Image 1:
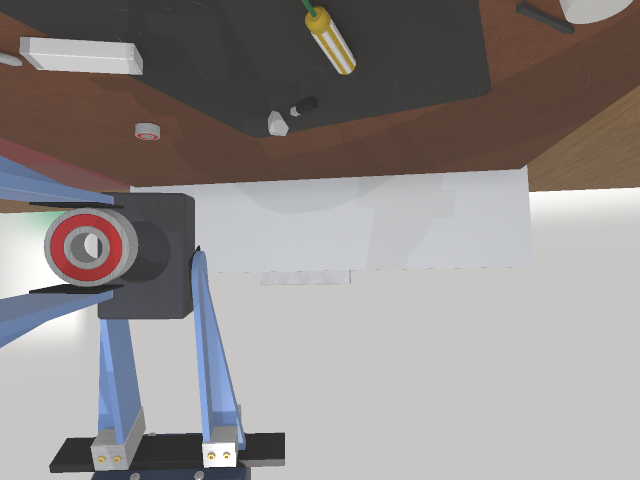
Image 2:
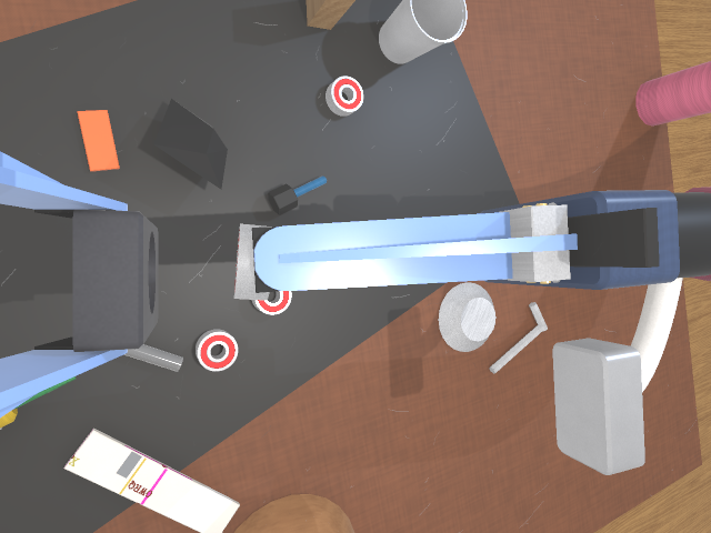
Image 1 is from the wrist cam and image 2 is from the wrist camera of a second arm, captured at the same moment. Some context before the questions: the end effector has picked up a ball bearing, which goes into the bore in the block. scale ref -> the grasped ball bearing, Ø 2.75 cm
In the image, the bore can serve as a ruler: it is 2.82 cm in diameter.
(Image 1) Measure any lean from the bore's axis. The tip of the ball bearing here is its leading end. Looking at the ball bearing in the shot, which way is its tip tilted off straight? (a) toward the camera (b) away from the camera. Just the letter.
b
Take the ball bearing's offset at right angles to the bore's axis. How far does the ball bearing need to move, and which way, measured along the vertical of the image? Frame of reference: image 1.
4.1 mm toward the bottom
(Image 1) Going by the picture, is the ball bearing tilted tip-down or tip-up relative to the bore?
tip-up
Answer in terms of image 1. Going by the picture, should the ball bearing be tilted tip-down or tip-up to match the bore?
tip-down
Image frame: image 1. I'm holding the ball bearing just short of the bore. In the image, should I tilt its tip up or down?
Down
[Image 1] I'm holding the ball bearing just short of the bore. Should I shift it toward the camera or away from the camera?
I should shift it toward the camera.
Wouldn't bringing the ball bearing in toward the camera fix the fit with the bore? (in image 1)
Yes
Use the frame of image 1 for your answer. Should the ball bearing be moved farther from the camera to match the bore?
No
